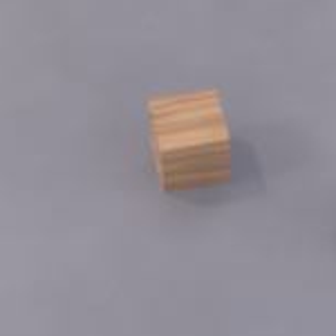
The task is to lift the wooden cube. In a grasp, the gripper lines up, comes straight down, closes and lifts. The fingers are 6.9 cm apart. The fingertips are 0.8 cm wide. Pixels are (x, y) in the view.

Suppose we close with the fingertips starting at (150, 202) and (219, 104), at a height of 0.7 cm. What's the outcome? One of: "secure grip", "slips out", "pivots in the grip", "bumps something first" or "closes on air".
secure grip
